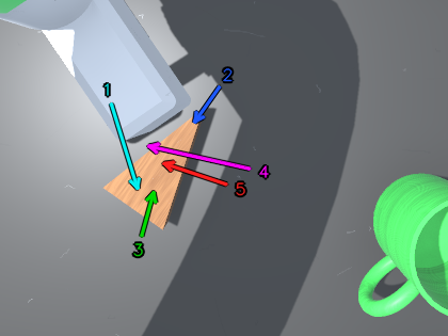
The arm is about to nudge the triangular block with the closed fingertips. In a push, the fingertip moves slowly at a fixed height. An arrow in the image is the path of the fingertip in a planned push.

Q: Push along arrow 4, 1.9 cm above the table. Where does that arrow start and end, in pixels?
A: From (249, 168) to (149, 146)

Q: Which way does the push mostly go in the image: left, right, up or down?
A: left

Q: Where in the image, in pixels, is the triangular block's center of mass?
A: (159, 172)

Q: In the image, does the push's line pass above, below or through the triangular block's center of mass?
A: Above it

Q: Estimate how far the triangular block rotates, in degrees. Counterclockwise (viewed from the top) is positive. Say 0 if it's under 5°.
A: 46
